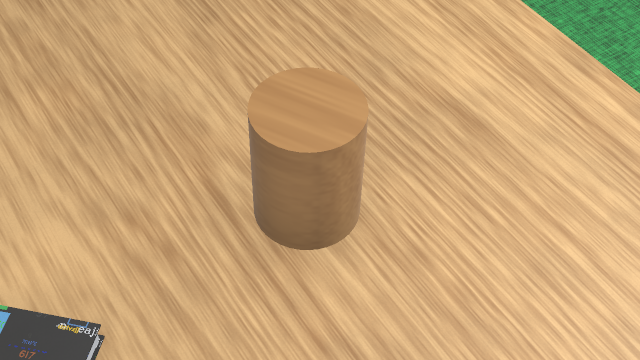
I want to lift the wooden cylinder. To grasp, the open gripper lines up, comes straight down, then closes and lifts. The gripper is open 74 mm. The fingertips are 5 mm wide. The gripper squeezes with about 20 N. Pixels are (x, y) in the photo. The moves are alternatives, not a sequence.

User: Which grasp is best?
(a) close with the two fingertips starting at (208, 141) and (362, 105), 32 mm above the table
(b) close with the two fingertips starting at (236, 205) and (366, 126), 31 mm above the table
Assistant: (b)

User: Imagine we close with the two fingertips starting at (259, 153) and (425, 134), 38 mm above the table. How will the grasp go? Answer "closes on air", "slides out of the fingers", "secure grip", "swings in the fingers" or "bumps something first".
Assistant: bumps something first

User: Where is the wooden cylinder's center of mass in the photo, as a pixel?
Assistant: (307, 160)

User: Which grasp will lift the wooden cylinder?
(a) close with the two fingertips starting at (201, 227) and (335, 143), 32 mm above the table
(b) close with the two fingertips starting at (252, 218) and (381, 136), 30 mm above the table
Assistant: (b)

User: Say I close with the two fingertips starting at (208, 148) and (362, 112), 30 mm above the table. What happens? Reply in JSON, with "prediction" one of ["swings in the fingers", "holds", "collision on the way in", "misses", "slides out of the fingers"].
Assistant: {"prediction": "slides out of the fingers"}

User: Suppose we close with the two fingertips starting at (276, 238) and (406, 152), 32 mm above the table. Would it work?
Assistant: No.

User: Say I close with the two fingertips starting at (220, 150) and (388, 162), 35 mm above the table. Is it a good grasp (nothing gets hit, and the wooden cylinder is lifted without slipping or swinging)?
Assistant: Yes

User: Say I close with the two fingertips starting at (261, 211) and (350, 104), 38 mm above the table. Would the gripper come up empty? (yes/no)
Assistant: no

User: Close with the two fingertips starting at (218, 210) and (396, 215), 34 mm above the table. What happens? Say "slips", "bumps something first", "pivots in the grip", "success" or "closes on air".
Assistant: closes on air

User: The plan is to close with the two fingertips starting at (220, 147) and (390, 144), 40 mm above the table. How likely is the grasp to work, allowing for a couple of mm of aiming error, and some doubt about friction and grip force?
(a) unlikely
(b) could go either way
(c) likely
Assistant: c
